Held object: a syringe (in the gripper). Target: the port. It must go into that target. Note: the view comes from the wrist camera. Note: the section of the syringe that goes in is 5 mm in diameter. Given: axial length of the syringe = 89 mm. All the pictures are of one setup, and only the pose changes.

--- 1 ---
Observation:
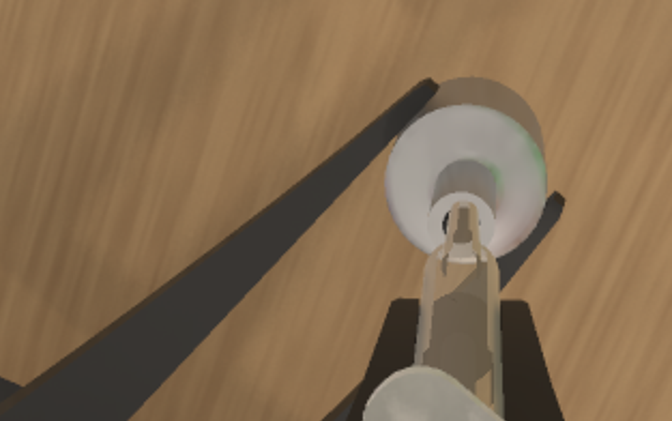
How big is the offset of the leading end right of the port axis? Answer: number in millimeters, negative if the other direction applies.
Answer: 1.0
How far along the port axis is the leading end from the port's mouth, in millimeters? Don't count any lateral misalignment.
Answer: Hard to tell from nearly end-on: probably 2 to 26 mm. A side view would help.

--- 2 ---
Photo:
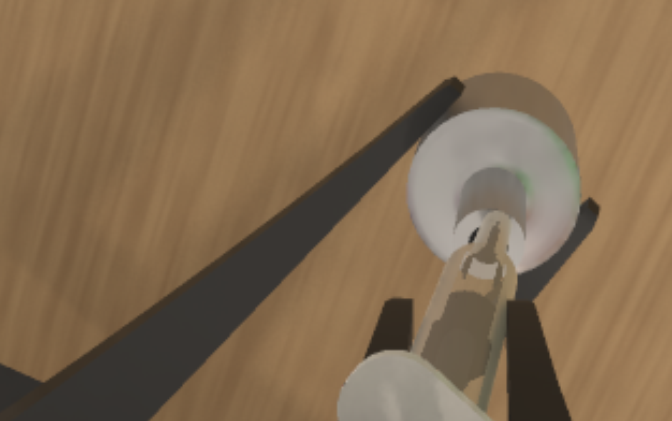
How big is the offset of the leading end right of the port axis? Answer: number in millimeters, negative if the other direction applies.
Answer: 0.9
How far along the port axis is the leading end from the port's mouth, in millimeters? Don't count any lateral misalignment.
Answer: 0.7 mm

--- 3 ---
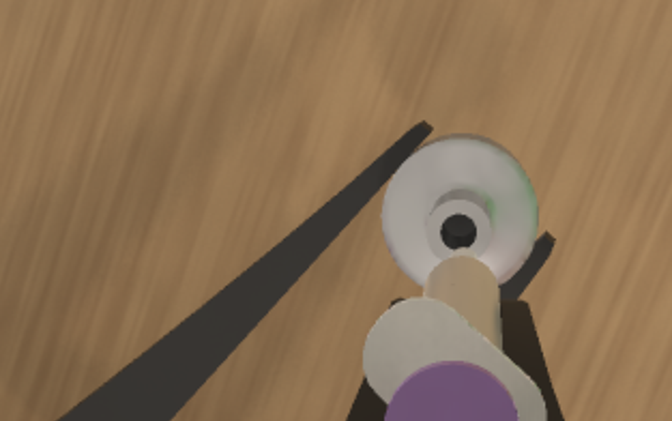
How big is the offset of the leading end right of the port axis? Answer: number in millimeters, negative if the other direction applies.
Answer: 1.0
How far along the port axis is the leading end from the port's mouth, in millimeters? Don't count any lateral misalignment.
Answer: Hard to tell from nearly end-on: probably 10 to 35 mm. A side view would help.

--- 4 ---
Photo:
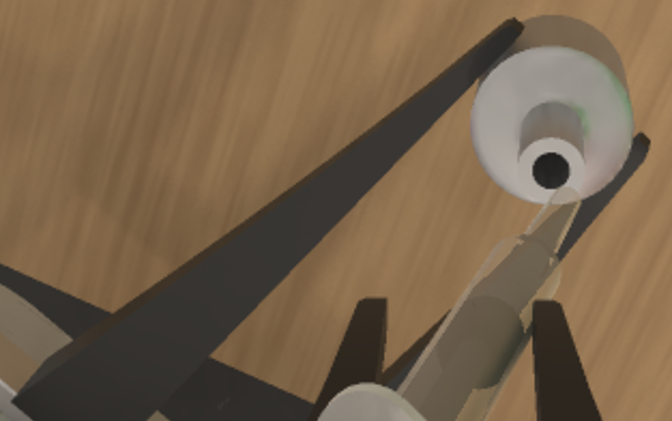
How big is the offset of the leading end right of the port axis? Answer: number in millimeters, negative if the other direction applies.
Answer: 2.2
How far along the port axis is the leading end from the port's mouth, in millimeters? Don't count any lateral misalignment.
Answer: 18.6 mm
